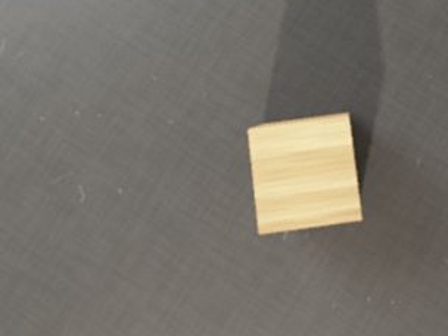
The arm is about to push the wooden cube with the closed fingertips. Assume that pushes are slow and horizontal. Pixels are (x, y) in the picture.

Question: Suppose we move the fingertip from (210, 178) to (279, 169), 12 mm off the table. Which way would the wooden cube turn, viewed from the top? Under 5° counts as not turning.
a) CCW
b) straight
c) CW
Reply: b
